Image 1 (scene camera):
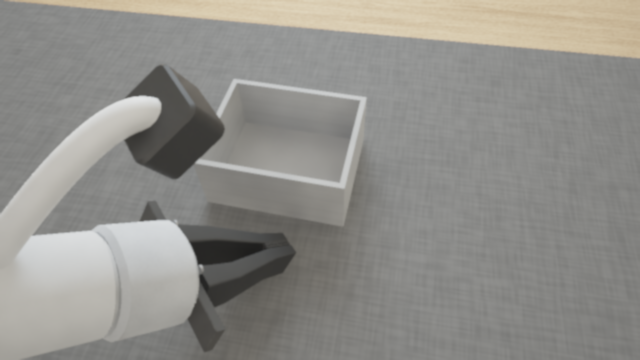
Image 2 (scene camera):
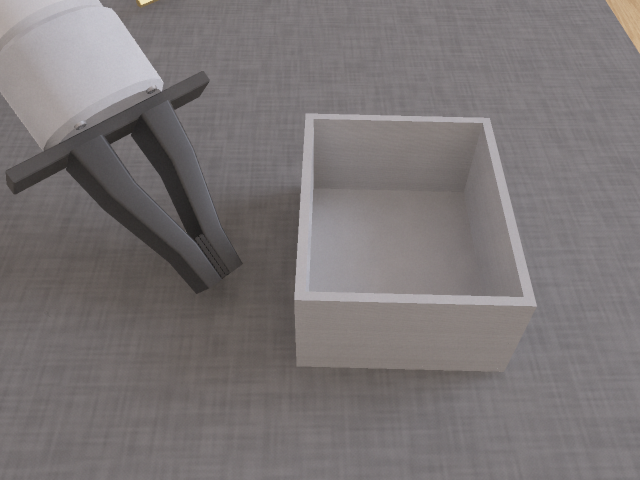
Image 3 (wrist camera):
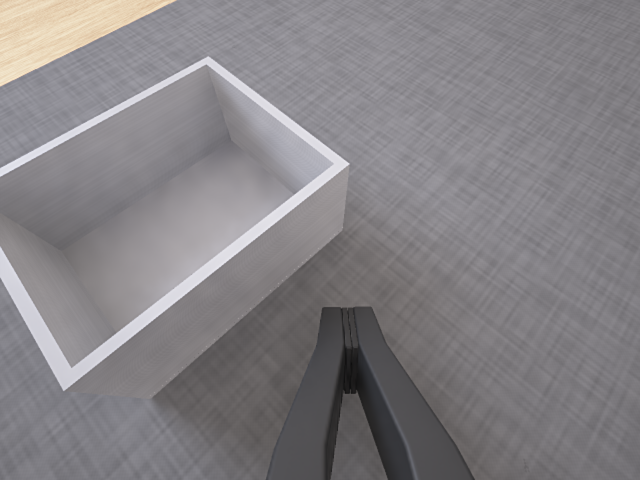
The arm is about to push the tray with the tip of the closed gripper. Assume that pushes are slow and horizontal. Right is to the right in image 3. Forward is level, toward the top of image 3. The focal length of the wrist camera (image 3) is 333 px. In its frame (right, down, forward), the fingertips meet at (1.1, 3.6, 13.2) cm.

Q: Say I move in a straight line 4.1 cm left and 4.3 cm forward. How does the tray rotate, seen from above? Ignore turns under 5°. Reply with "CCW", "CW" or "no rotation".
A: CCW
